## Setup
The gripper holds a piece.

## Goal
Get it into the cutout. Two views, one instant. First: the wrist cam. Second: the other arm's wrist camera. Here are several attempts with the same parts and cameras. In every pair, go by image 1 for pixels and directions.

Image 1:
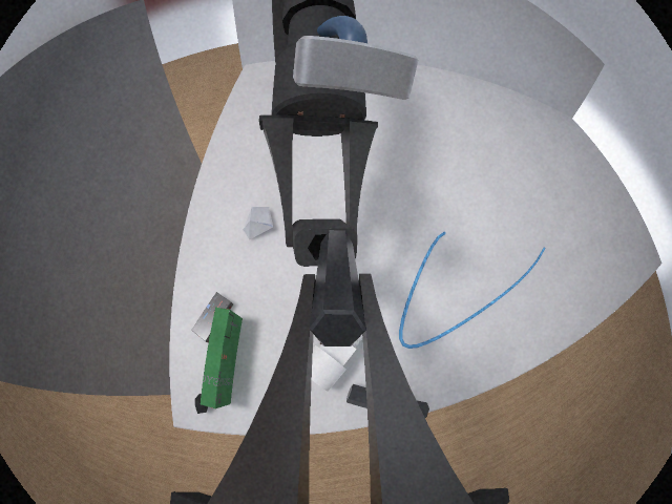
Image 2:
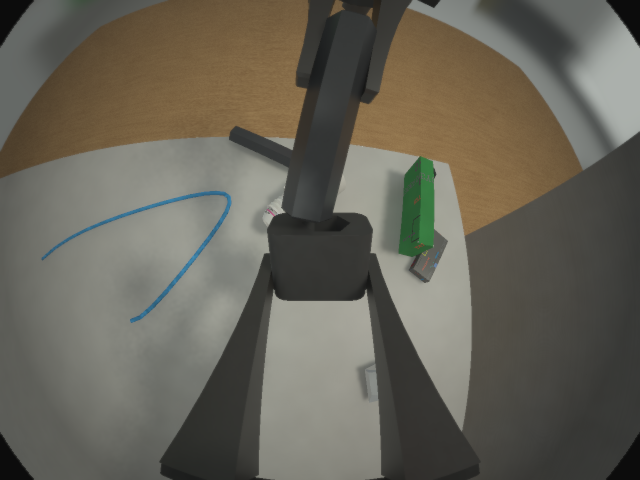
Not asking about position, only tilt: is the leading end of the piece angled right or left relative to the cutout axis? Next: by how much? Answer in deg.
13° right
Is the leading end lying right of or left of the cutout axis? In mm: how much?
8.8 mm right
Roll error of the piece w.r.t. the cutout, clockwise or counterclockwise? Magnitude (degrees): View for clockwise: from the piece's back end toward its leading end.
1° counterclockwise
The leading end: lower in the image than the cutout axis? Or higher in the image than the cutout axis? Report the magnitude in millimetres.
4.4 mm higher
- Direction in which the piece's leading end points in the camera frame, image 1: [0.00, -0.41, 0.91]

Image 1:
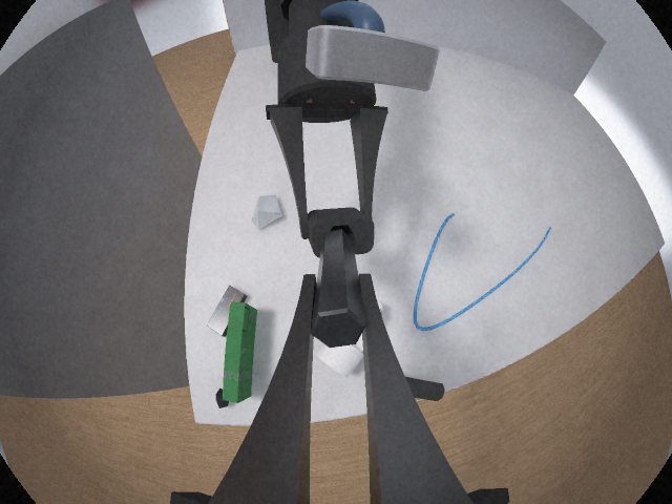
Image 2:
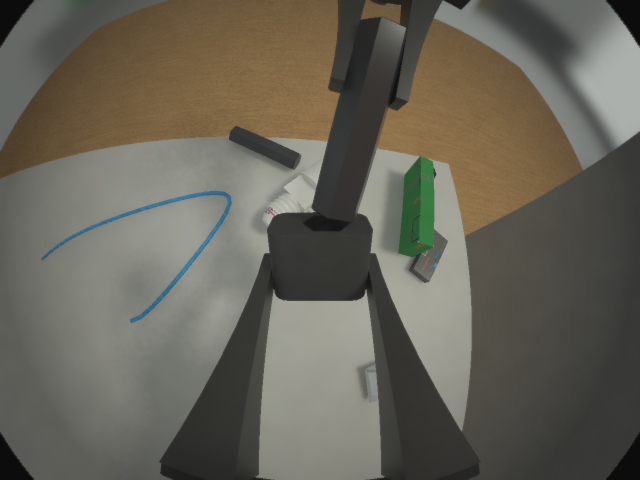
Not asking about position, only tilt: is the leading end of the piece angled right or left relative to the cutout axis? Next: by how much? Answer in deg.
13° right
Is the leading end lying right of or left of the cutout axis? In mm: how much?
3.5 mm left
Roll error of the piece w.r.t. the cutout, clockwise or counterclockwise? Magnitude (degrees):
11° counterclockwise
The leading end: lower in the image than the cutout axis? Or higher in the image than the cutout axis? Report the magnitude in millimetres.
1.5 mm lower
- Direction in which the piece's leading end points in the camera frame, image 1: [0.00, -0.41, 0.91]

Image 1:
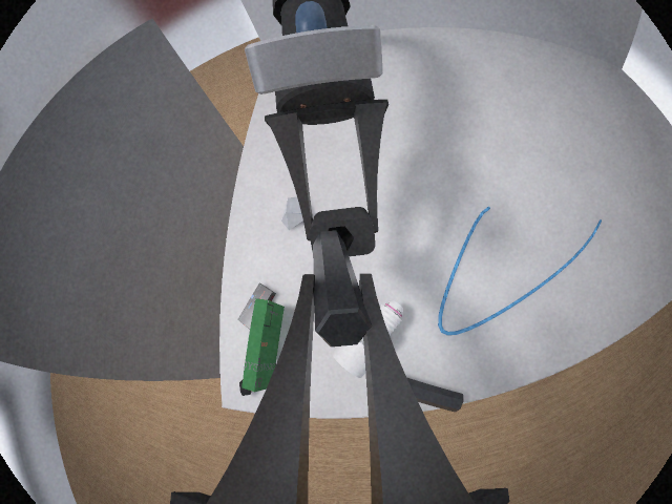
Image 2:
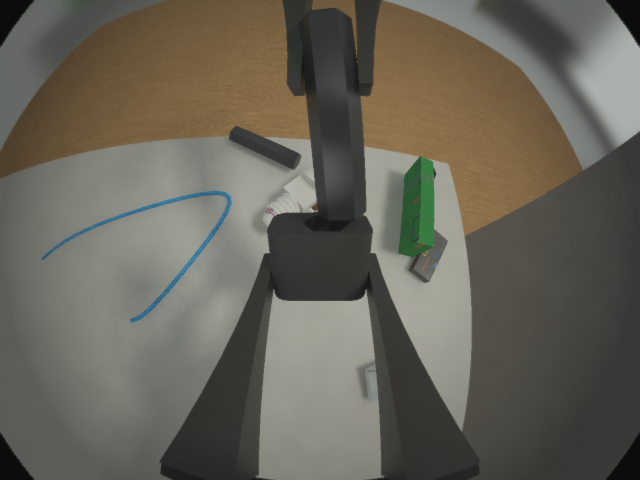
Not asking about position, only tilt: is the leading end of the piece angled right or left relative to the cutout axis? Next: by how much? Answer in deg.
5° left
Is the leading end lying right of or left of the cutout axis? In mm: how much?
6.9 mm left
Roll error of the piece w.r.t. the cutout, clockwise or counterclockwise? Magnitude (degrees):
6° clockwise
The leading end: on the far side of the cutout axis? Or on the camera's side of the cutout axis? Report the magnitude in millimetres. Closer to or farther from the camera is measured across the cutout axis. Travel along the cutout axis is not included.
1.4 mm to the far side
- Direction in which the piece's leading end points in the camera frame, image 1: [-0.09, -0.40, 0.91]
